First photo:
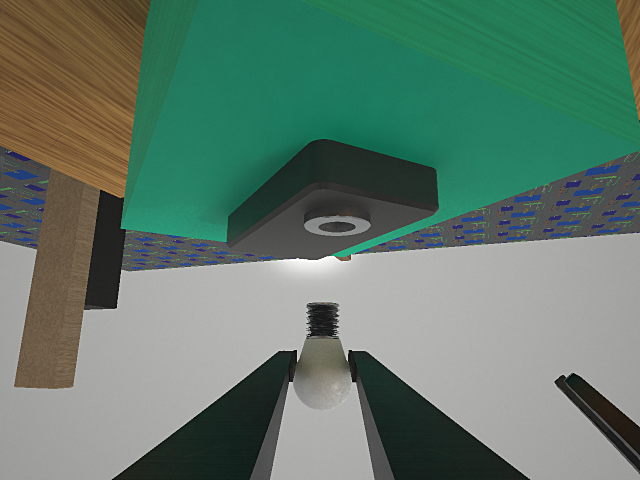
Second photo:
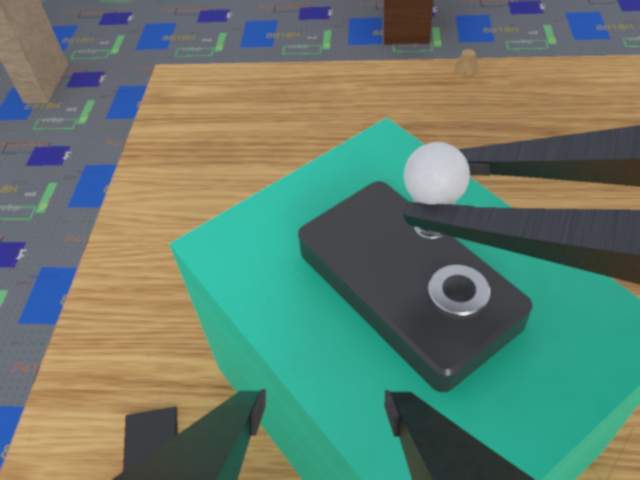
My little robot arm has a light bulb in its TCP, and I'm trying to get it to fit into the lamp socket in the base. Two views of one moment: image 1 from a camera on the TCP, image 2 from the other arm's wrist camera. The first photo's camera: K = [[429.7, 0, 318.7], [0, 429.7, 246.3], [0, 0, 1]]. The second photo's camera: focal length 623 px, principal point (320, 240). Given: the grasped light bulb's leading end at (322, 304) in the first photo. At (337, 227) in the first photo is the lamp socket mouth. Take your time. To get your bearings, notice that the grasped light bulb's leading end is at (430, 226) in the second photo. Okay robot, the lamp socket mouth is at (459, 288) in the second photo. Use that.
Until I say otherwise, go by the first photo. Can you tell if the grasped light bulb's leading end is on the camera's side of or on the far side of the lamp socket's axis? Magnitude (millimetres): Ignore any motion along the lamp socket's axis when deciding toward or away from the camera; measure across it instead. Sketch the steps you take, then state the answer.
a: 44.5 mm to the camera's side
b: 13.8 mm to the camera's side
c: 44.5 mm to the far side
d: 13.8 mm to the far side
The first photo: leading end at (322, 304), lamp socket at (337, 227)
The second photo: leading end at (430, 226), lamp socket at (459, 288)
Let g be the gap along the axis, d the offset away from the first photo's camera, and s the offset to the right in the first photo
s ≈ -4.9 mm
In the first photo it looks 26.8 mm out along the axis: 0.96 g + 0.29 d + 0.01 s = 26.8
In the second photo it looks -13.2 mm across the axis (right is positive): -0.99 d - 0.1 s = -13.2
Solving: g = 23.8 mm, d = 13.8 mm
Final answer: d

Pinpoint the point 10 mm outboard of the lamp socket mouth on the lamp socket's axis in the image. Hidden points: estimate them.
(337, 256)

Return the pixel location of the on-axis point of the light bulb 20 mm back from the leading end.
(322, 363)

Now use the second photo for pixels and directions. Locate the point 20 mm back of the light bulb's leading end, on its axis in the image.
(435, 186)

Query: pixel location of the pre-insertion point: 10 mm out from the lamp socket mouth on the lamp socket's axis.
(462, 271)

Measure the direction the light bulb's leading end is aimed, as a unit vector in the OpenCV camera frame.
[0.06, 0.64, 0.77]

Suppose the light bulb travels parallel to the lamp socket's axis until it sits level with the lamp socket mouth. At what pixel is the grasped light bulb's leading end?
(426, 268)

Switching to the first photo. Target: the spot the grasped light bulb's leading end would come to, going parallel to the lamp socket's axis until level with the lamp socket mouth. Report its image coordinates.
(323, 238)

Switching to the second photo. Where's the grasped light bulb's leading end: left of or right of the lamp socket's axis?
Left

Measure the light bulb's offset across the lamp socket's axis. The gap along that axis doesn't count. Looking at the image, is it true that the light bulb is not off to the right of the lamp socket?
Yes
